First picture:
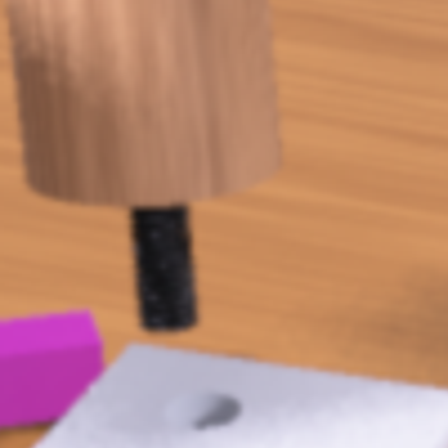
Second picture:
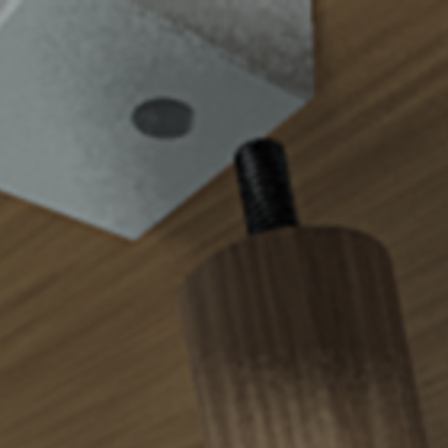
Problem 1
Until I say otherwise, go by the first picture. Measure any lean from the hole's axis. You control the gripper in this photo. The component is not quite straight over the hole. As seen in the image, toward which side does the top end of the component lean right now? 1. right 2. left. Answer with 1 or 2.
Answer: 2
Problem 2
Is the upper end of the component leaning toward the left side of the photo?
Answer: Yes
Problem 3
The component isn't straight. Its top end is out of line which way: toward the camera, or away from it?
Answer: away
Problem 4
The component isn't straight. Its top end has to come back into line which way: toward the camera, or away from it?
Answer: toward
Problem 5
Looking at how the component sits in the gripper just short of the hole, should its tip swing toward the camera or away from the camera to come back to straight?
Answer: Its tip should swing 8° away from the camera.
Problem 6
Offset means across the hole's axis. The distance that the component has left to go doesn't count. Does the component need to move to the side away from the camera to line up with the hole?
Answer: No
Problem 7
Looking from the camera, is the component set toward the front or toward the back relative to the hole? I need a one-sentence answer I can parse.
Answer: It is set toward the back.
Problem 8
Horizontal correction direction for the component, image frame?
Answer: right
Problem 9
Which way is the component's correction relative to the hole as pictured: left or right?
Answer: Right
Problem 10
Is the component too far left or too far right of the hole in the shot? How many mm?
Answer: Left, 3 mm
